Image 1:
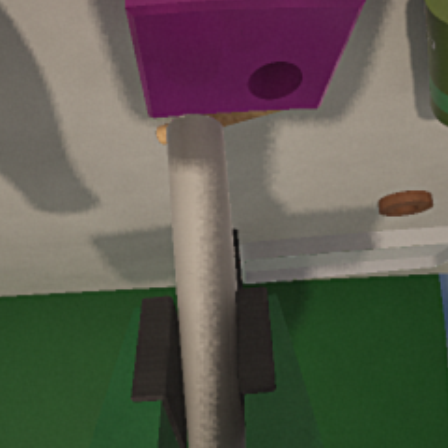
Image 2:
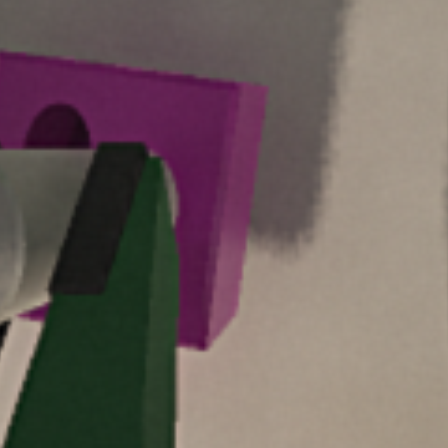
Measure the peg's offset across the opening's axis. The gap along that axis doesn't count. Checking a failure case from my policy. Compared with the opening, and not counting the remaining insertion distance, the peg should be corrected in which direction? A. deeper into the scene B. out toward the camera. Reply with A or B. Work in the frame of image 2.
A
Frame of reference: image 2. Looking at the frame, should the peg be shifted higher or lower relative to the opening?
Higher
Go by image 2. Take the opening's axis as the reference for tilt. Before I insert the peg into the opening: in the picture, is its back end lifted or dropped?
Lifted
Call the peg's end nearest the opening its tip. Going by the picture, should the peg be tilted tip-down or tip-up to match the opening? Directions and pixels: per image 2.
tip-up
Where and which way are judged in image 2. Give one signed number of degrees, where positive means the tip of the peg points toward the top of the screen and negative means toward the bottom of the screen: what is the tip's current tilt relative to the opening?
-2
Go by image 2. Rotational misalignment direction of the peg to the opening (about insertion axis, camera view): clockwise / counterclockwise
counterclockwise
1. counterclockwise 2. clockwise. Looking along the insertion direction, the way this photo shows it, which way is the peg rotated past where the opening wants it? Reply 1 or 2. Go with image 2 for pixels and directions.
1
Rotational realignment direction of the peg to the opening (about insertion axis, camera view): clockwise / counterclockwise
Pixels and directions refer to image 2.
clockwise
